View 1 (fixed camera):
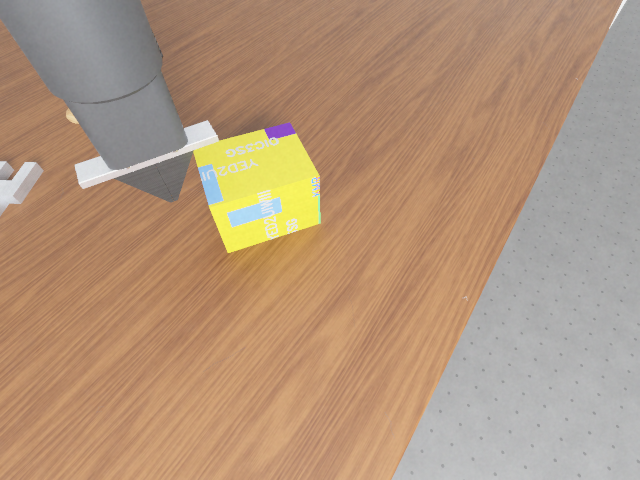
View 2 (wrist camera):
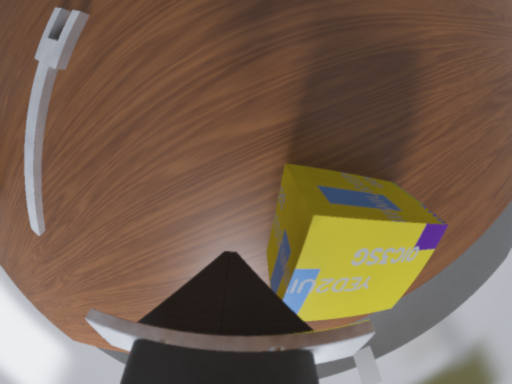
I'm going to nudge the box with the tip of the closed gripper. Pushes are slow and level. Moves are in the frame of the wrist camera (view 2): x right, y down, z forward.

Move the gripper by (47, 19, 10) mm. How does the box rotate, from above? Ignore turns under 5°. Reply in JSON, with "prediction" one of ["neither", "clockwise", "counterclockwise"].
{"prediction": "counterclockwise"}
